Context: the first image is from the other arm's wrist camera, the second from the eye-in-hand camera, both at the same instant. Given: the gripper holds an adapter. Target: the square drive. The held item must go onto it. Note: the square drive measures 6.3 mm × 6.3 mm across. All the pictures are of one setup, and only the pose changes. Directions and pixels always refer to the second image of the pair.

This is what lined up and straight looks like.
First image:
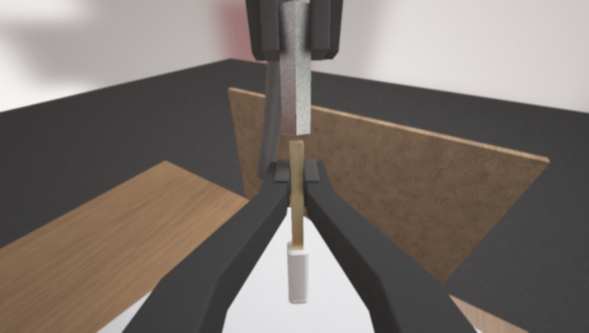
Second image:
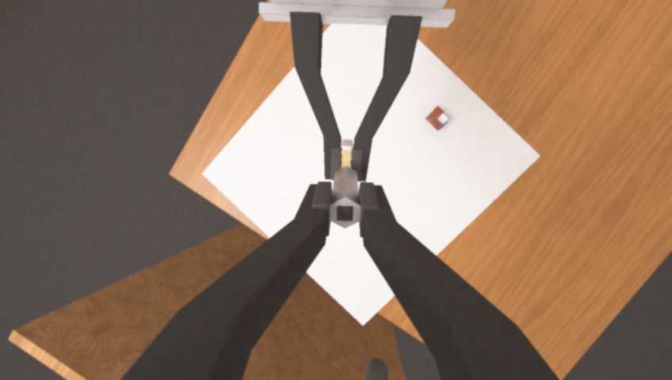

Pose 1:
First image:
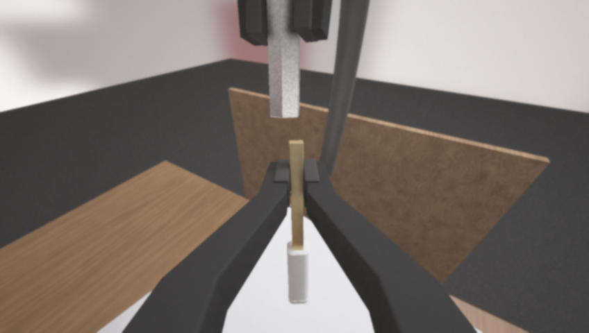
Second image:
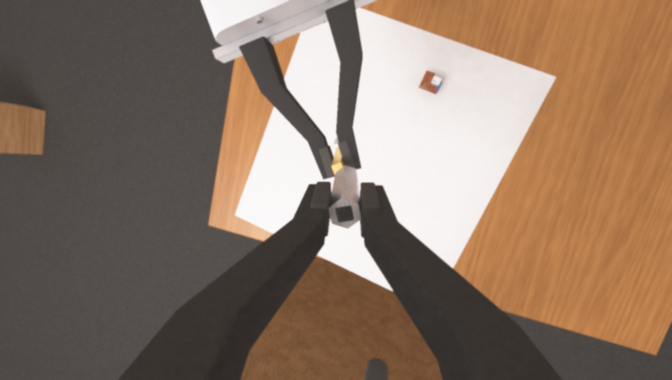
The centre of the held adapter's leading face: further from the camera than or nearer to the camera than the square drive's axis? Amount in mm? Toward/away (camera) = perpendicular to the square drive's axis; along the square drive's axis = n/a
0.9 mm further

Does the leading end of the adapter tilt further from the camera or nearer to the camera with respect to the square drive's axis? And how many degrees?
1.0° nearer

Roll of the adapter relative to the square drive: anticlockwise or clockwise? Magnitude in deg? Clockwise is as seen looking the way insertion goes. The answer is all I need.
8.4° clockwise

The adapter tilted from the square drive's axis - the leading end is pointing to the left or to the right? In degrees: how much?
0.9° right

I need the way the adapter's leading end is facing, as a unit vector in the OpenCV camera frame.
[0.06, -0.38, 0.92]

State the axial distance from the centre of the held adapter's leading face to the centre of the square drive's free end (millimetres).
11.3

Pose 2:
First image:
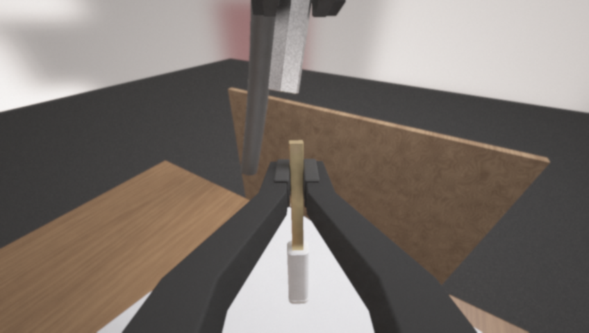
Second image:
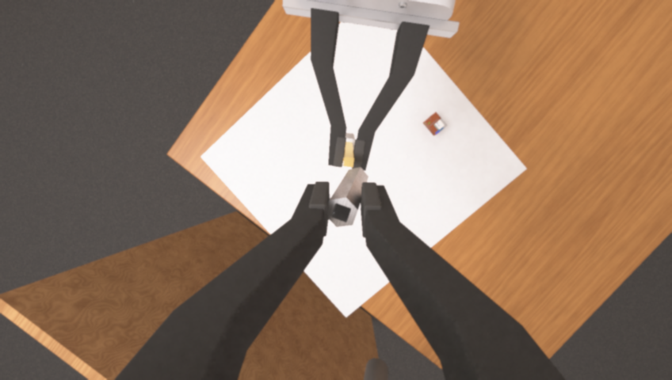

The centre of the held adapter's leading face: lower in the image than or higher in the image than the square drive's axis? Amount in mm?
3.8 mm lower

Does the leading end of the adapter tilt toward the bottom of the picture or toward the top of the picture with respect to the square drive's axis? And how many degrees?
0.5° down

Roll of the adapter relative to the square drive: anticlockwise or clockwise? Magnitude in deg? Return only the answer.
10.3° clockwise

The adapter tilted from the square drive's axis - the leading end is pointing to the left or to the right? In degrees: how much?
9.5° right

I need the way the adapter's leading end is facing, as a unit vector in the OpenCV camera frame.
[0.21, -0.34, 0.91]

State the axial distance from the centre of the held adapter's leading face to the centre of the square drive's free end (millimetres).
21.8

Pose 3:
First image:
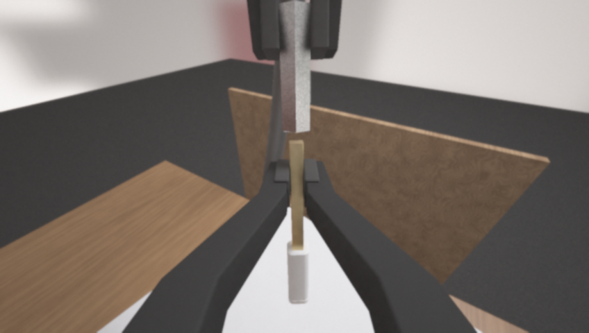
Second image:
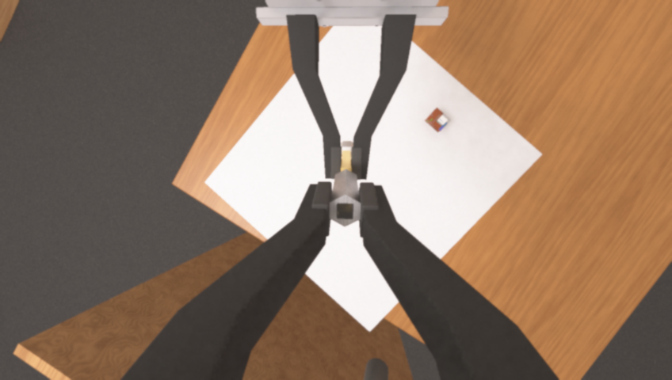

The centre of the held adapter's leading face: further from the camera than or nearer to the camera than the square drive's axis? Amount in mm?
3.1 mm further

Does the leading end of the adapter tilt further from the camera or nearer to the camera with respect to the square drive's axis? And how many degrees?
1.8° further

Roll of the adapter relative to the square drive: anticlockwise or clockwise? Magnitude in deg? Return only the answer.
1.9° clockwise

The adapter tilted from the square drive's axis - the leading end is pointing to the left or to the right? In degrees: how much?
0.0°

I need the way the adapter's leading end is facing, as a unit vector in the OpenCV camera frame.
[0.05, -0.30, 0.95]

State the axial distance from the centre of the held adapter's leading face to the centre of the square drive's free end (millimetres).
5.1
